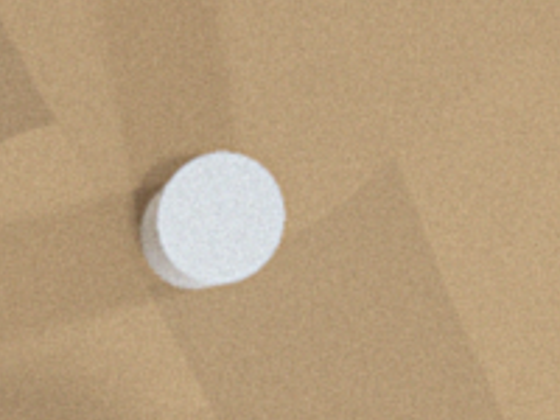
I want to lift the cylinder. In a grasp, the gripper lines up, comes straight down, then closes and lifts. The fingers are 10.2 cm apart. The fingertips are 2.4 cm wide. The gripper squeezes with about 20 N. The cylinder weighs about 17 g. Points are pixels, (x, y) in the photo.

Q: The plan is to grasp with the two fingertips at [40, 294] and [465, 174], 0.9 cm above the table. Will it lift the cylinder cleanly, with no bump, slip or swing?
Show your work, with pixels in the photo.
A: Way in: clear.
The fingers overlap it by 2.6 cm from their tips.
Width at the pads: 2.6 cm
Once gripped, the pads press on it head-on.
Weight: about 17 g
Center of mass: [207, 226], 0.4 cm horizontally from the middle of where it's gripped
The pads can hold that.
Answer: Yes
